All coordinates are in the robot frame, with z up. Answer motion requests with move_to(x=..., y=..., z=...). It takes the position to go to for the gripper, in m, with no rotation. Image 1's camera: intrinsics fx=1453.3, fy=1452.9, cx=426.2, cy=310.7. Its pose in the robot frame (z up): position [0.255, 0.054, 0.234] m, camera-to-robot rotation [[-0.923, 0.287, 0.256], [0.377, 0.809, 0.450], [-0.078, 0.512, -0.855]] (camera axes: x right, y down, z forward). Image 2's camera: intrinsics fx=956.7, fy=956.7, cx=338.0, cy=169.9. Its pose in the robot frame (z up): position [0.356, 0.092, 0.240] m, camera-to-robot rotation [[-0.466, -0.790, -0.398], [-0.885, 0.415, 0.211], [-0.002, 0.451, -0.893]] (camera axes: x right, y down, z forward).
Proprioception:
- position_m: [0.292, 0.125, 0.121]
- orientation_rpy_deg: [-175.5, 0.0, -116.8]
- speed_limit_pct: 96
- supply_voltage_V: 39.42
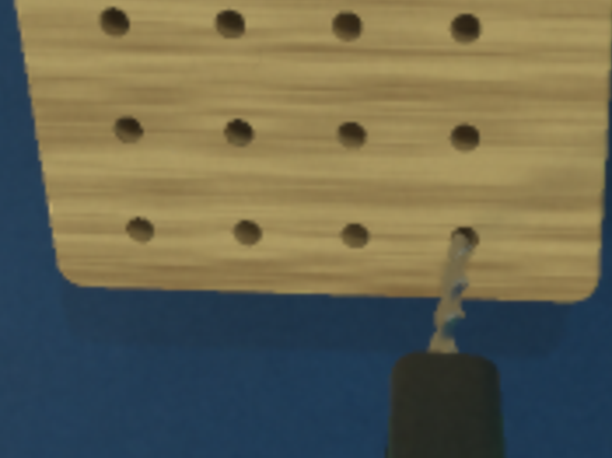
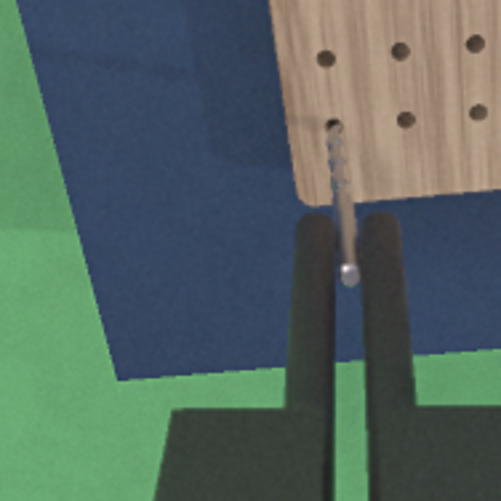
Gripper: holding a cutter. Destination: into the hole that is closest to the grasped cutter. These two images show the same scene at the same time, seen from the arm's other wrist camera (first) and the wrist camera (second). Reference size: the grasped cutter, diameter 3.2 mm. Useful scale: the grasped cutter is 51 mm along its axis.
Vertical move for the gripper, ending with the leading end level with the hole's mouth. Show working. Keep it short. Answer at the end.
Now at [0.292, 0.125, 0.121]
Move by [0.000, 0.000, -0.001]
x: 0.292 + 0.000 = 0.292
y: 0.125 + 0.000 = 0.125
z: 0.121 - 0.001 = 0.120
Answer: move_to(x=0.292, y=0.125, z=0.120)

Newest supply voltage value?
39.42 V
